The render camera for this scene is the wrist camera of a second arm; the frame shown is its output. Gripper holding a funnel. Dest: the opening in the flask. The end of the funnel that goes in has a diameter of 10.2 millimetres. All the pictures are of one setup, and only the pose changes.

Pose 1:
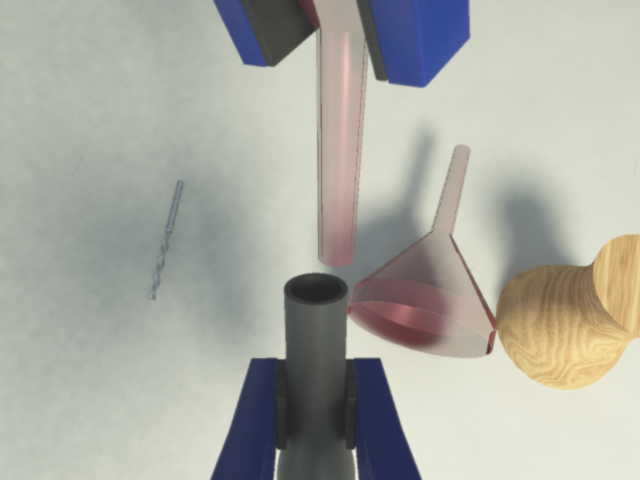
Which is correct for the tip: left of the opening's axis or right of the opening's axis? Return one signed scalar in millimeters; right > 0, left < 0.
+4.5
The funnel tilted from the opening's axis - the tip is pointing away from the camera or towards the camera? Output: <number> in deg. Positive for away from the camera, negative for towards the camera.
+1

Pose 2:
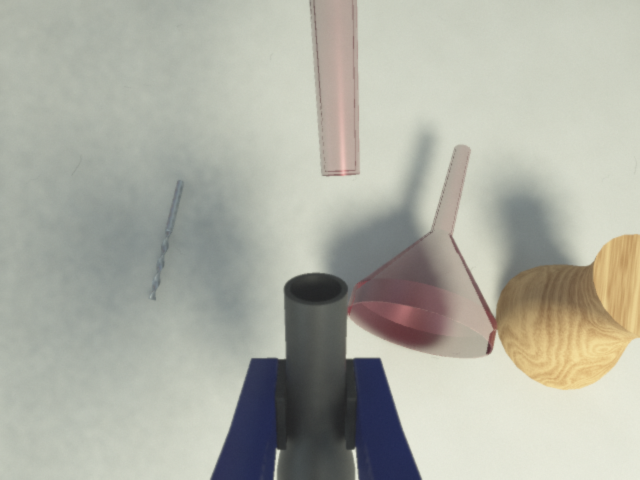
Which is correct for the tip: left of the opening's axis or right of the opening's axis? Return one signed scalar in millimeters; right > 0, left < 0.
+5.2
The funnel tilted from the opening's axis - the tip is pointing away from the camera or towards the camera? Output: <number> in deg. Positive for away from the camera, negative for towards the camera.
-15

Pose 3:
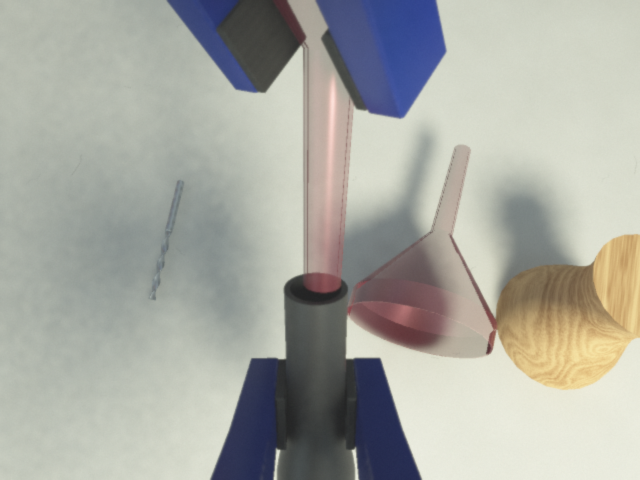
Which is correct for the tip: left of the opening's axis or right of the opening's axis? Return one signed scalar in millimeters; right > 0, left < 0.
+1.3
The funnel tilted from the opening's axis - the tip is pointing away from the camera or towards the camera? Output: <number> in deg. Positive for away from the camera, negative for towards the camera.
-4

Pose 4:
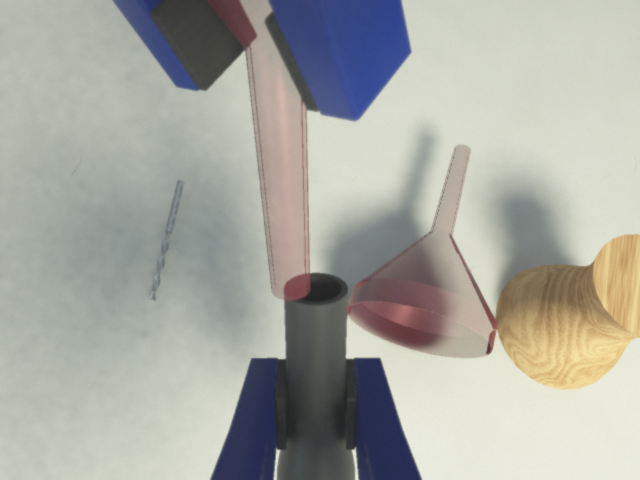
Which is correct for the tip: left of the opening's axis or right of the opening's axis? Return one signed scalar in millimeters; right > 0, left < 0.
-5.4
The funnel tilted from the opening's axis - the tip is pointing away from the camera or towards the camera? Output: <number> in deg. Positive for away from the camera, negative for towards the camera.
+3

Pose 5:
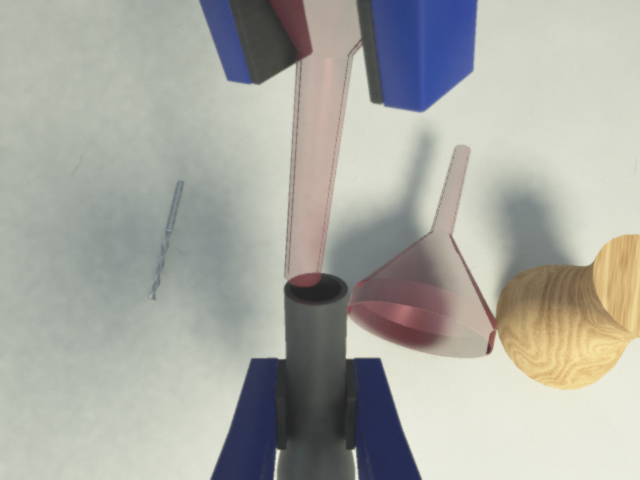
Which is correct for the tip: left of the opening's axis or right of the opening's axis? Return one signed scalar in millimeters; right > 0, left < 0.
-3.0
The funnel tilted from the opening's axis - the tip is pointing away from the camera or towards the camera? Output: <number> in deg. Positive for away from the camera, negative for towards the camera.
+5

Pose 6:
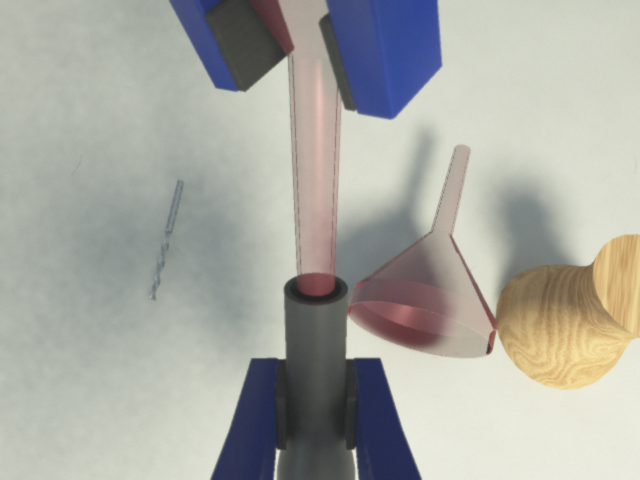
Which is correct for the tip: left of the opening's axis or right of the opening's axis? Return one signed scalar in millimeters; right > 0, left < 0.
0.0
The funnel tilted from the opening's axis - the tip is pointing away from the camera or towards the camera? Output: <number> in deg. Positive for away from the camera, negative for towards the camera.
0

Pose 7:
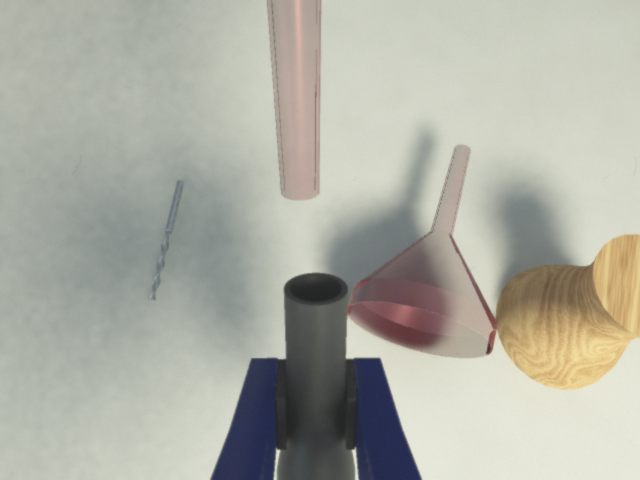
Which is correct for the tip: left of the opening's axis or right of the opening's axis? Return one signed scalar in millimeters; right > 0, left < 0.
-3.2
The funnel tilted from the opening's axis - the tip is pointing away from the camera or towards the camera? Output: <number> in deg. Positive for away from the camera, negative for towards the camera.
+4

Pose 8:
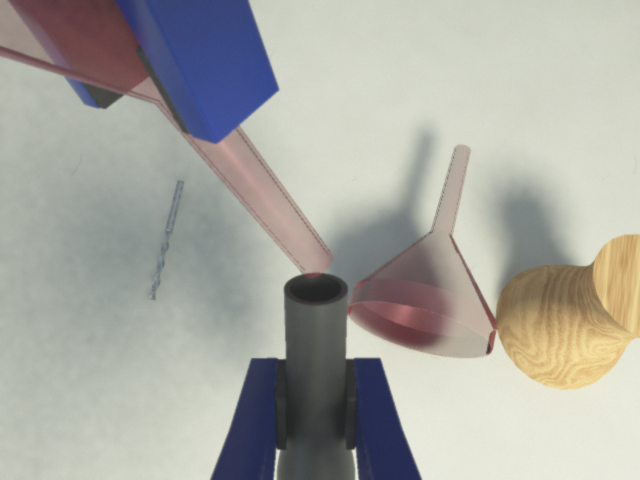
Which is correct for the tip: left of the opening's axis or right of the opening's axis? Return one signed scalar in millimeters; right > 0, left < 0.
+0.5
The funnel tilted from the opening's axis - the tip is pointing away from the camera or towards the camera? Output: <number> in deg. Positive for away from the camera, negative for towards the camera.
+11
